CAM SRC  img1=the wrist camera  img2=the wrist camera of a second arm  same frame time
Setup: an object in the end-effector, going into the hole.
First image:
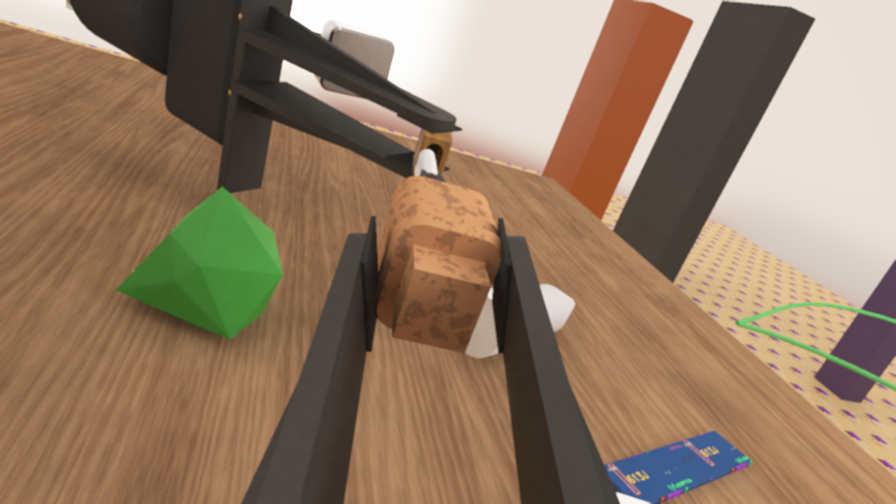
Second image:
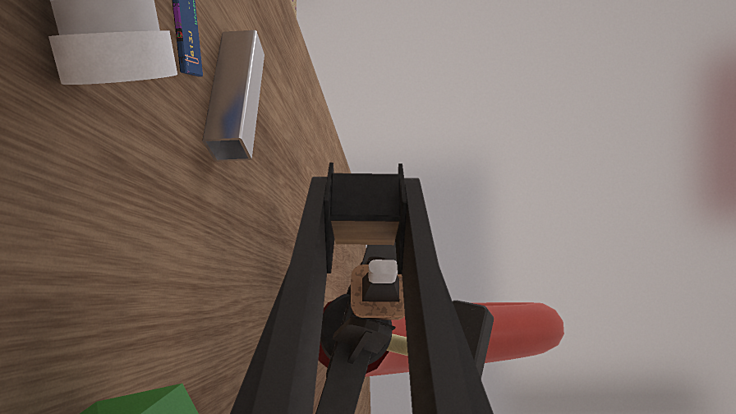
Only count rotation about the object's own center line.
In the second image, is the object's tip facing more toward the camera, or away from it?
Toward
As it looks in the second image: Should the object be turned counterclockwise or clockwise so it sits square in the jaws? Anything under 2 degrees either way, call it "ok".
Clockwise
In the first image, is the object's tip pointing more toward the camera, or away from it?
Away
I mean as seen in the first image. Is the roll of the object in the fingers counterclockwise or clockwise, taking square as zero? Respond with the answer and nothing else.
Clockwise
